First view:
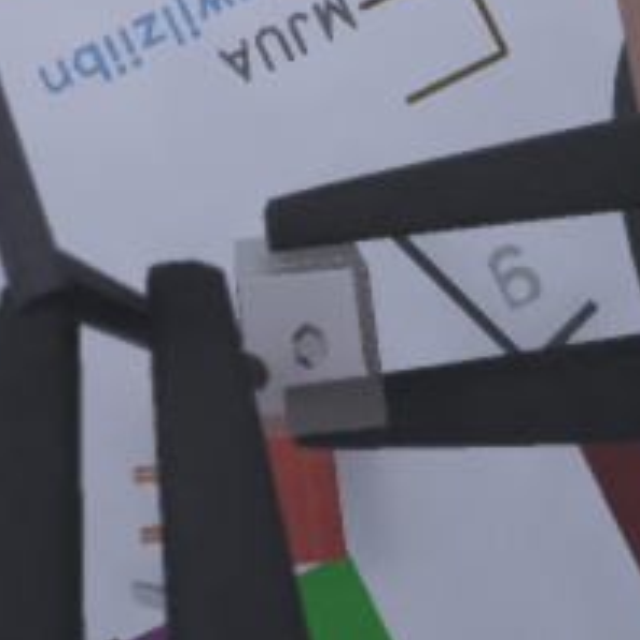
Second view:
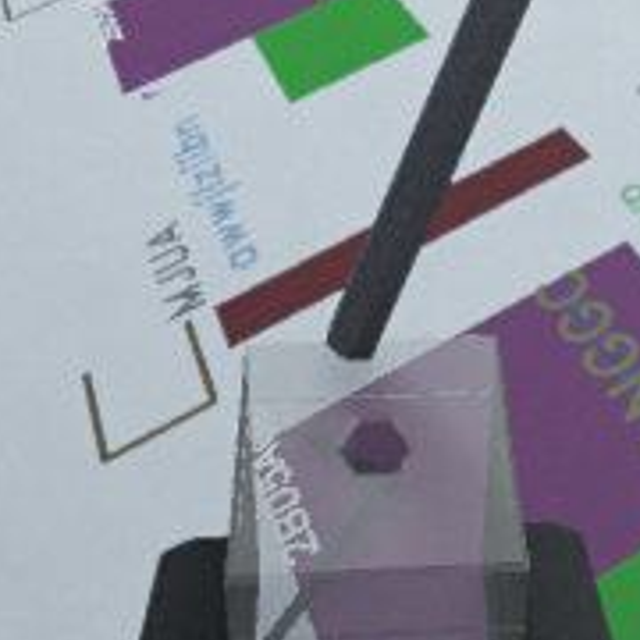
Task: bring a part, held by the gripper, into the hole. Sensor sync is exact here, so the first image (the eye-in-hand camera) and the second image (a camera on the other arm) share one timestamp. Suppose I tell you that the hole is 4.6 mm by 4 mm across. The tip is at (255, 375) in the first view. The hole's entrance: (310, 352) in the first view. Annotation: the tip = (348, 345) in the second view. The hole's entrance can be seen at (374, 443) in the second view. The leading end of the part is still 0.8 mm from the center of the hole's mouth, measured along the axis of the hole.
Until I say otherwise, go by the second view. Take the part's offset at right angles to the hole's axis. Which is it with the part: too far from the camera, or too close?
Too far from the camera, 7.5 mm.

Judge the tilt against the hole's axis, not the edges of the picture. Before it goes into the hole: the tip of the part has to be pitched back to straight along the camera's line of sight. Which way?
Away from the lens

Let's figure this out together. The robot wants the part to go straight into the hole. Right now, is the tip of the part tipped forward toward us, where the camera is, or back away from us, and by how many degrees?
Forward toward us, 11 degrees.

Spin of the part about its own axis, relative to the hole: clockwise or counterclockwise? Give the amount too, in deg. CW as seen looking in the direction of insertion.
Counterclockwise, 22°

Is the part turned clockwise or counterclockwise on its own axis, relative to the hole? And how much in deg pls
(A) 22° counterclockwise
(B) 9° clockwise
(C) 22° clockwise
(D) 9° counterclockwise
A

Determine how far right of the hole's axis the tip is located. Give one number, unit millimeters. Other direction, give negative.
-1.8

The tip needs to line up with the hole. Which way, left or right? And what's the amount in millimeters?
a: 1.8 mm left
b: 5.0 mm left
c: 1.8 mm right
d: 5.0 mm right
c

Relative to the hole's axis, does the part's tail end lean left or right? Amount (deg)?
Right, 21°

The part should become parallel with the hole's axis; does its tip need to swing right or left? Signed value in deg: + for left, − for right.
-21
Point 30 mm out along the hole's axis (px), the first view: (331, 438)
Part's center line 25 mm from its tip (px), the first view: (214, 356)
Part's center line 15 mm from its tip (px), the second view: (423, 173)
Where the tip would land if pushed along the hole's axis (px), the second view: (348, 353)
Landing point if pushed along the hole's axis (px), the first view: (255, 373)
